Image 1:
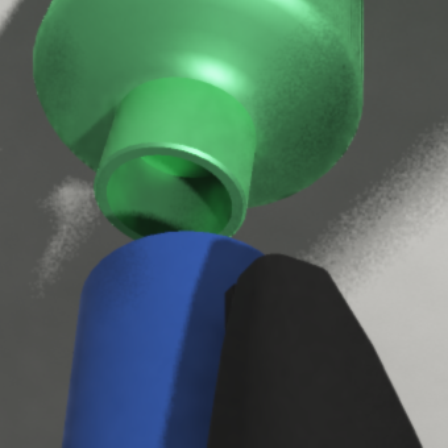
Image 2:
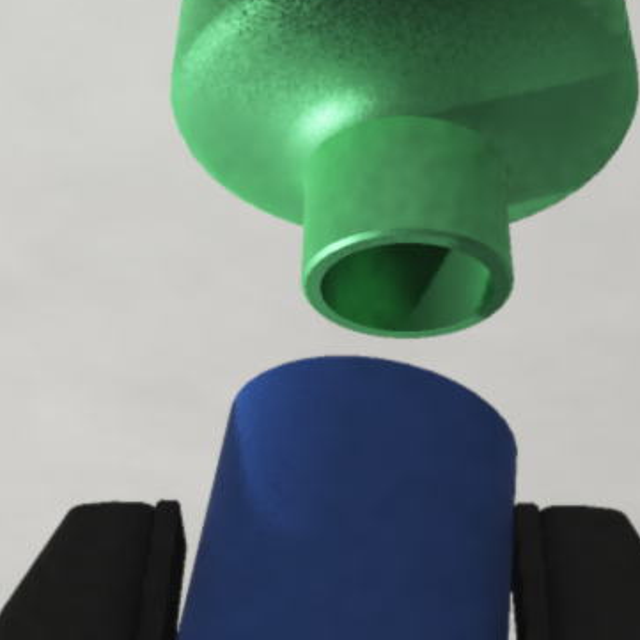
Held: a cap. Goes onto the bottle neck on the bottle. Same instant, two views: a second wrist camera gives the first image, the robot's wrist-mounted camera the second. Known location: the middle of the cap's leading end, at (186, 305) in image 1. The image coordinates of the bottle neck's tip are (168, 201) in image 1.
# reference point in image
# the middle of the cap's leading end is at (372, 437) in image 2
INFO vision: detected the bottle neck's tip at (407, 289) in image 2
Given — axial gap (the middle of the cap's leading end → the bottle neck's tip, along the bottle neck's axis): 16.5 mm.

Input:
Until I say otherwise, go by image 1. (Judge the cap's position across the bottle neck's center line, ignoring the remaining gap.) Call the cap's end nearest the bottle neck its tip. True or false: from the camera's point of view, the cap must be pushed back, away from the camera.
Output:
True
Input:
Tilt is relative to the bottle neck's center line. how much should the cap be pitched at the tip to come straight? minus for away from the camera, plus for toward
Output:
+5°
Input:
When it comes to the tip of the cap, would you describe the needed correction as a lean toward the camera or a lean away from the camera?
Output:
Toward
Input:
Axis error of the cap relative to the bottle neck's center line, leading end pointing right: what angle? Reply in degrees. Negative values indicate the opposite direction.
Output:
-8
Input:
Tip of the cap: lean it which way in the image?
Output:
Right
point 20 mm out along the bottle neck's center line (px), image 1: (138, 331)
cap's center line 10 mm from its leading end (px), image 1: (186, 381)
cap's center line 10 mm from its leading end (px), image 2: (356, 550)
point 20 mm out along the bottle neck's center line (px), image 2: (411, 494)
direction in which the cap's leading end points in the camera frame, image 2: [0.14, -0.65, 0.75]
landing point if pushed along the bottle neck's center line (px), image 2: (372, 268)
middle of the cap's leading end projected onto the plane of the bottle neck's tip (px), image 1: (206, 199)
